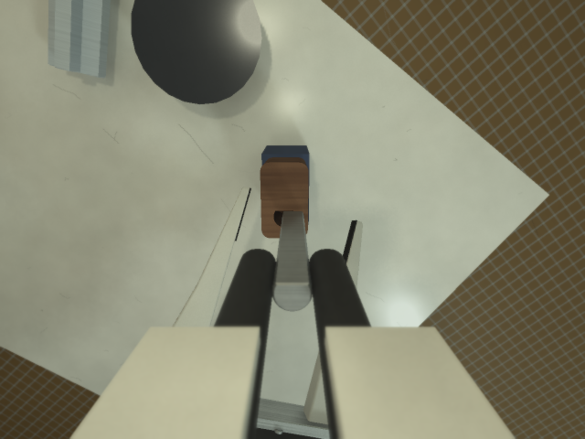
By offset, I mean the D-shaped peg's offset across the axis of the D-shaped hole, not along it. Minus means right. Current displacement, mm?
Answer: -5.0 mm
